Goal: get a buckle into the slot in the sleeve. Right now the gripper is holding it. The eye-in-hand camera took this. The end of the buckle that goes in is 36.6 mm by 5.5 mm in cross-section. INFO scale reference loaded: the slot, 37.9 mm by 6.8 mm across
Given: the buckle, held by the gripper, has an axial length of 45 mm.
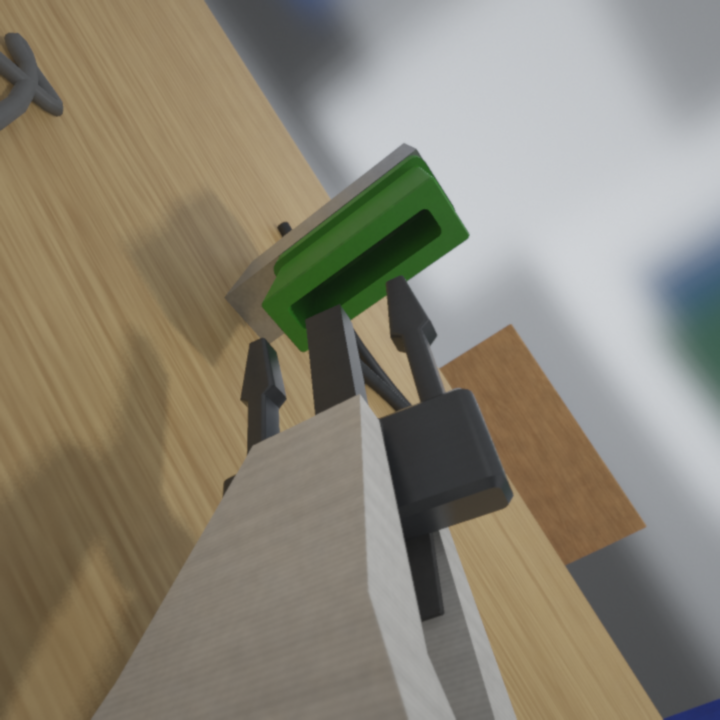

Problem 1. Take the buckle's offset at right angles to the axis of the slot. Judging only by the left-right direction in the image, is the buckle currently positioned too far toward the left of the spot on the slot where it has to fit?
Yes

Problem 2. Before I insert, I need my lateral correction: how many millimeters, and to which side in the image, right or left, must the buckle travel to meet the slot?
6.0 mm, right

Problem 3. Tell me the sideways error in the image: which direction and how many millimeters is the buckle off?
Left, 6.0 mm

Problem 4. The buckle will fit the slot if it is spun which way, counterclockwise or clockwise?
counterclockwise

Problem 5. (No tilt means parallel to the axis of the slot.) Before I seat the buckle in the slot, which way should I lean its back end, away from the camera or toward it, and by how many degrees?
Toward the camera, by 19 degrees.

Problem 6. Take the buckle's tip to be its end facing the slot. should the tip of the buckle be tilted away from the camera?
yes

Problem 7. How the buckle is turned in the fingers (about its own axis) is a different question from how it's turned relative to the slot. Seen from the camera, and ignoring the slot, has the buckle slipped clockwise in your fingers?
Yes

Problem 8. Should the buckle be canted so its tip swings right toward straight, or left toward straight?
Right

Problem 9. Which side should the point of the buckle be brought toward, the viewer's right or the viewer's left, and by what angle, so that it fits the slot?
The viewer's right, 10°

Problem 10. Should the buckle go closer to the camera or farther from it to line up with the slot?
Closer

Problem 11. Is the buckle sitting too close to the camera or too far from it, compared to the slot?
Too far
